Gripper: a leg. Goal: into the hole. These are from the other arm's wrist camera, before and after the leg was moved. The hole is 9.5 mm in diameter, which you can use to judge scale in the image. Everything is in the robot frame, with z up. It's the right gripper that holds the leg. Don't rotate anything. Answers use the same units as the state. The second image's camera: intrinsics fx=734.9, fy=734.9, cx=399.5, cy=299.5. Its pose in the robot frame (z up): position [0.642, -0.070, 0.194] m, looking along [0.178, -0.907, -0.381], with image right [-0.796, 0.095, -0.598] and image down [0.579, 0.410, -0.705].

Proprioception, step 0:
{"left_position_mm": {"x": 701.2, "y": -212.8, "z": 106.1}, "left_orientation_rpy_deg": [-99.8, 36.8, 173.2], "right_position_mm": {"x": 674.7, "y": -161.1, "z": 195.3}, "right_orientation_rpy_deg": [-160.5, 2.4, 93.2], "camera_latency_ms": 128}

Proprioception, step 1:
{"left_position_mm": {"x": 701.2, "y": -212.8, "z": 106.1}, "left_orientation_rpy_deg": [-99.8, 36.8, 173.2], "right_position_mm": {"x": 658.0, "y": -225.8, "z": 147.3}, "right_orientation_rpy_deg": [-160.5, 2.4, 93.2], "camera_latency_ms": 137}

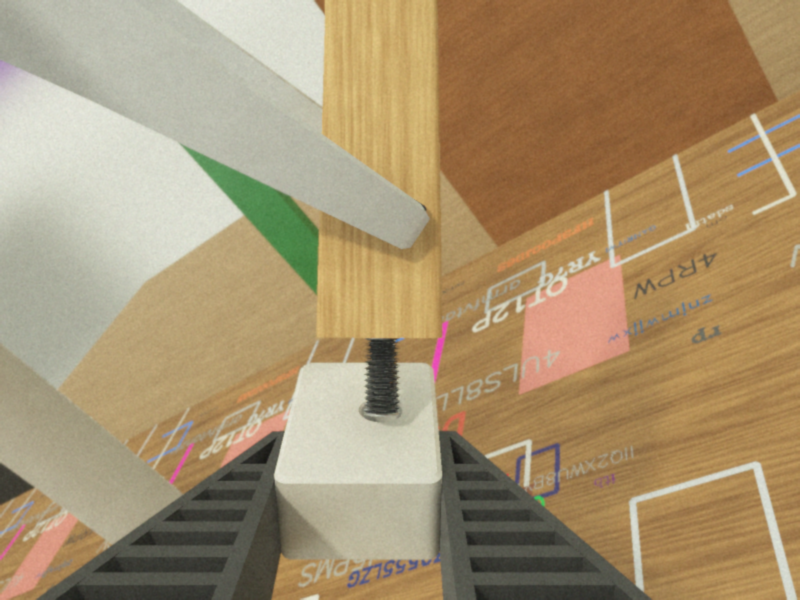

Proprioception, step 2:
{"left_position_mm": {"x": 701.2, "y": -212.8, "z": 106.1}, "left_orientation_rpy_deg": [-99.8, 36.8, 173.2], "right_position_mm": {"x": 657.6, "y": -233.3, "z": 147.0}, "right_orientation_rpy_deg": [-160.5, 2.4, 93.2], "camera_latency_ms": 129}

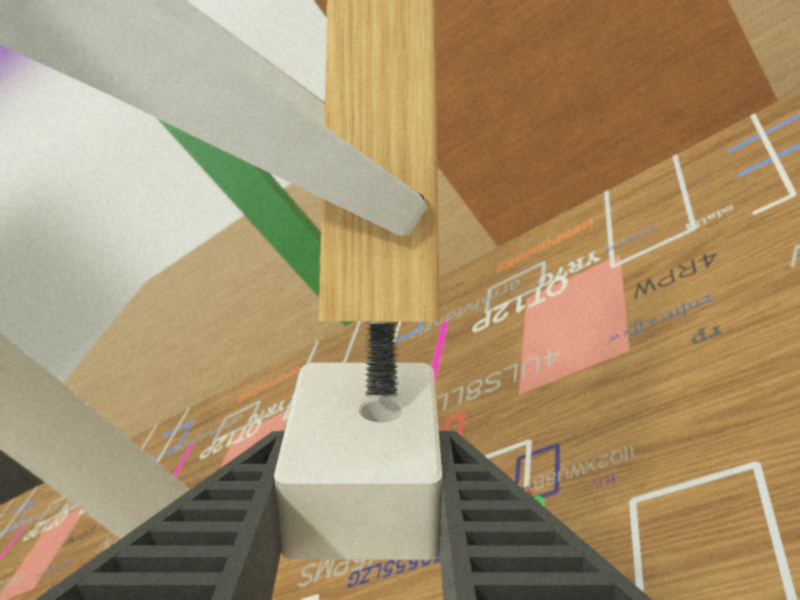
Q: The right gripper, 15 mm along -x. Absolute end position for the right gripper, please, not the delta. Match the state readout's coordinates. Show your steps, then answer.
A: Now at {"x": 657.6, "y": -233.3, "z": 147.0}
Move by {"x": -15.0, "y": 0.0, "z": 0.0}
x: 657.6 - 15.0 = 642.6
y: -233.3 + 0.0 = -233.3
z: 147.0 + 0.0 = 147.0
Answer: {"x": 642.6, "y": -233.3, "z": 147.0}

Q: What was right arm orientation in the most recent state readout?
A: [-160.5, 2.4, 93.2]

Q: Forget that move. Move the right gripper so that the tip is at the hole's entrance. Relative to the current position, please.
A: {"x": 2.2, "y": -0.1, "z": -2.8}

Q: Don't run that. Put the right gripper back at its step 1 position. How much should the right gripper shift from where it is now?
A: {"x": 0.4, "y": 7.5, "z": 0.3}
